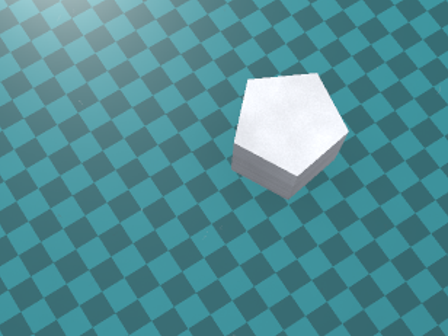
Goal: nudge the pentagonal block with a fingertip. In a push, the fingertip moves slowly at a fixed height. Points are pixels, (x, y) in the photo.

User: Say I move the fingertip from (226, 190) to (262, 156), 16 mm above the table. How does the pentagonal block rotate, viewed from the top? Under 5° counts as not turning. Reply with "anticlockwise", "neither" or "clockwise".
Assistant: neither
